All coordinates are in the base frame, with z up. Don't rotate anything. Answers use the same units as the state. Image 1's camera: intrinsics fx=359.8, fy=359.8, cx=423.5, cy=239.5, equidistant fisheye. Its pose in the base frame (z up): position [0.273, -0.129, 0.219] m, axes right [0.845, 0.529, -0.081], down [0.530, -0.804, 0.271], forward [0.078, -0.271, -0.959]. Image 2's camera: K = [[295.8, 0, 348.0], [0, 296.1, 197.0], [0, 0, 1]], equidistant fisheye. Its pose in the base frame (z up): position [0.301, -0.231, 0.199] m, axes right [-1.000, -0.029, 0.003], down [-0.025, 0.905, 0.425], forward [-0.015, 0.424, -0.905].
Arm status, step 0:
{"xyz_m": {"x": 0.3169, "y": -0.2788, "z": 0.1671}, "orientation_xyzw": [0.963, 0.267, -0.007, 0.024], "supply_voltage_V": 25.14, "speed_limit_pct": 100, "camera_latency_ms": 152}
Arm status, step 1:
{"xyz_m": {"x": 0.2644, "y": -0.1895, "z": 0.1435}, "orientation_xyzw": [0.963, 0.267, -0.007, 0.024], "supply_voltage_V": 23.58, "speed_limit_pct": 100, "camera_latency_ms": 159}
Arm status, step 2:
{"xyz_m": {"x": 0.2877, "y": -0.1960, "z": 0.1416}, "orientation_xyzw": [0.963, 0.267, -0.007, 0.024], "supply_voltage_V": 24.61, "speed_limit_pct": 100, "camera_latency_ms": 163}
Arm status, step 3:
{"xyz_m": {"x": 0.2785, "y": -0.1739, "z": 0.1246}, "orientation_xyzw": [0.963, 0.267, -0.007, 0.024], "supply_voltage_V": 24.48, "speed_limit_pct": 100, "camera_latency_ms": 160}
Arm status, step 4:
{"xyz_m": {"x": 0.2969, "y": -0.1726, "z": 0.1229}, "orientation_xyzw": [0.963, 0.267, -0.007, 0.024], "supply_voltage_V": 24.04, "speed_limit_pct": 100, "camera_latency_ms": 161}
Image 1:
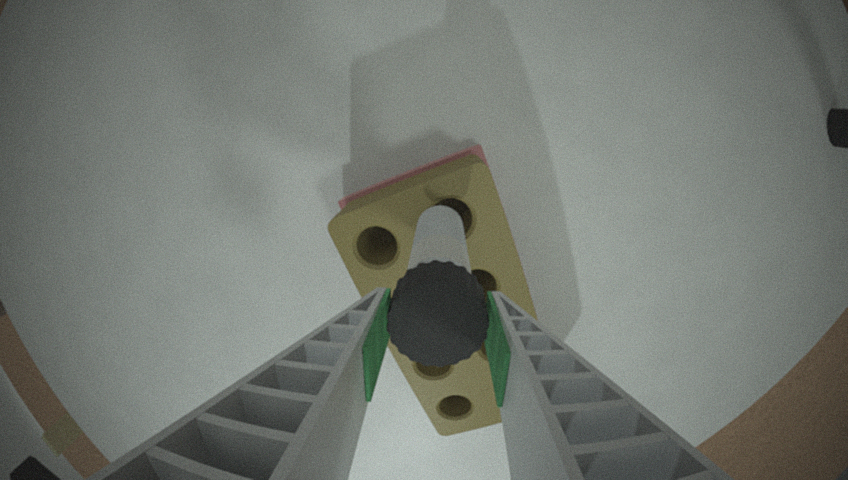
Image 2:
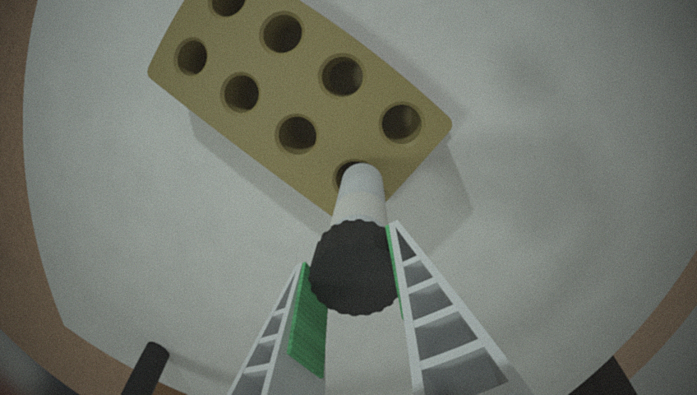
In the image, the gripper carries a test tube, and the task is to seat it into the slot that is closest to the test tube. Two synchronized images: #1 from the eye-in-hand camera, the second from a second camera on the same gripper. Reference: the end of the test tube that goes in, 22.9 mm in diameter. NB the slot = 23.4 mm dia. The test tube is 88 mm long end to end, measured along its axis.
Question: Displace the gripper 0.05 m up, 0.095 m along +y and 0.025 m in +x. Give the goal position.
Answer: {"x": 0.3219, "y": -0.0776, "z": 0.1729}

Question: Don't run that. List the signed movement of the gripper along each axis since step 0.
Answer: {"x": -0.0200, "y": 0.1062, "z": -0.0442}

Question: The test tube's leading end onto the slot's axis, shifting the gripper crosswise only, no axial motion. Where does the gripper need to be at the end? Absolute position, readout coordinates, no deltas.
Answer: {"x": 0.3015, "y": -0.1694, "z": 0.1228}
